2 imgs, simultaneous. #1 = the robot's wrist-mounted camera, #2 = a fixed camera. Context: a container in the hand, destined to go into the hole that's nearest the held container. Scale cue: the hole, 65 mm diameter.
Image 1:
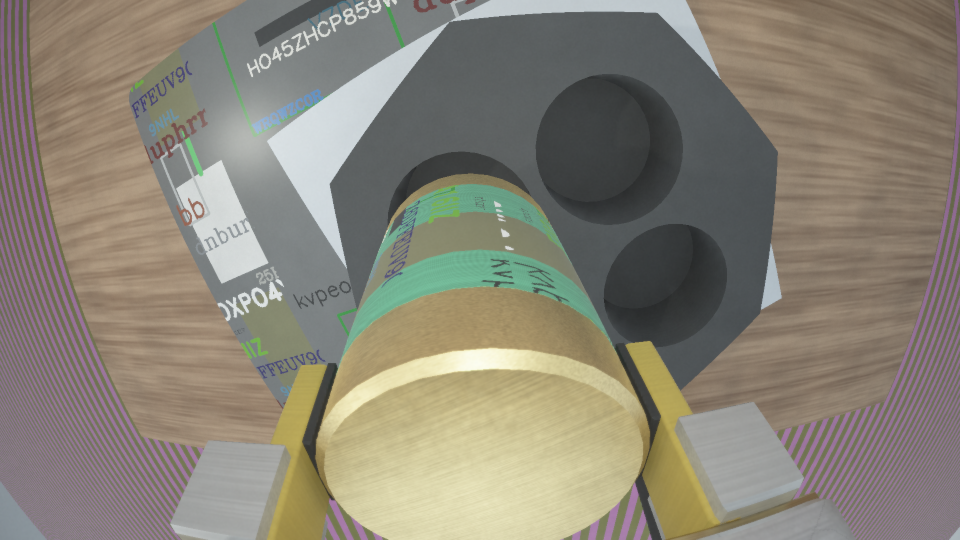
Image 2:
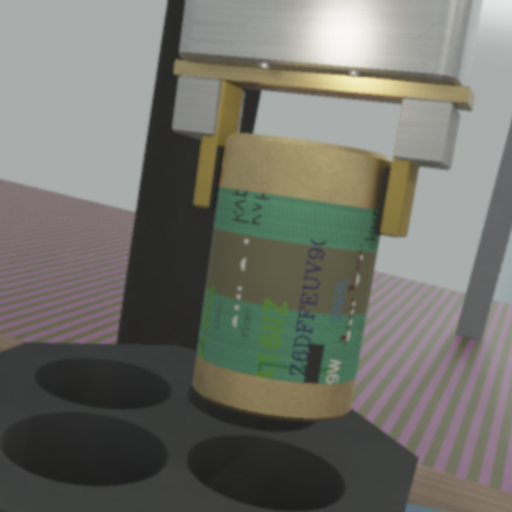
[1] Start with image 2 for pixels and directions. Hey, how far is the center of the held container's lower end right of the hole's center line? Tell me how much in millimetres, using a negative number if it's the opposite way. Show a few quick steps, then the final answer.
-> Leading end at x=271, y=398, hole at x=266, y=470
Gap along the axis ≈ 28.8 mm
Pushed straight in, it lands at x=257, y=463
Its miss has a component of 9.4 px left
Scale that way ≈ 2.47 px/mm
Offset = 9.4 / 2.47 = 3.8 mm
=> -3.8
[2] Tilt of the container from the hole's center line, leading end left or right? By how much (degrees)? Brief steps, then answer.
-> Leading end at x=271, y=398
50 mm back along its center line: x=290, y=274
If it were straight, that would be at x=295, y=277
The difference has a component of 6.2 px left
At about 2.6 px/mm, that's 6.2 / 2.6 = 2.4 mm
Its rear end leans asin(2.4 / 50) = 3° that way, so its leading end points right
=> 3° right
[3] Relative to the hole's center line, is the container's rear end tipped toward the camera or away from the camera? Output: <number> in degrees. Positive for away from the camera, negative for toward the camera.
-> 6
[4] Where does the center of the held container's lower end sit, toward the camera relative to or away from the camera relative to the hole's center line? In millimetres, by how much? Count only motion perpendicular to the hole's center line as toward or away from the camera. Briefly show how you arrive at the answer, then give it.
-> Image 2: leading end at x=271, y=398, hole at x=266, y=470
Image 1: leading end at x=469, y=255, hole at x=461, y=226
Let g be the gap along the axis, d the offset away from image 2's camera, and s the offset to the right in image 2
s ≈ -3.8 mm
In image 2 it looks 27.7 mm out along the axis: 0.91 g + 0.42 d = 27.7
In image 1 it looks 9.7 mm out along the axis: 0.29 g + 0.81 d + 0.51 s = 9.7
Solving: g = 28.5 mm, d = 4.2 mm
=> 4.2 mm away
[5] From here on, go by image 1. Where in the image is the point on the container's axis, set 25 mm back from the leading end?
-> x=471, y=289
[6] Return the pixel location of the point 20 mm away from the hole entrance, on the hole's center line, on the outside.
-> x=457, y=241
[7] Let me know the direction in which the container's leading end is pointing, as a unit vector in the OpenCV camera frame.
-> [-0.06, -0.47, 0.88]
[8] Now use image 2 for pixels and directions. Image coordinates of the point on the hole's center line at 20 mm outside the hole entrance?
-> x=275, y=424
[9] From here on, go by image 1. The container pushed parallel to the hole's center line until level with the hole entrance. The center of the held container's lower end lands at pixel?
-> x=472, y=232
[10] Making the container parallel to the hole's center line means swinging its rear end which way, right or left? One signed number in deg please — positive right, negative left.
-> -5
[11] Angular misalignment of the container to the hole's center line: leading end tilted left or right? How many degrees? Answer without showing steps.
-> 5° left
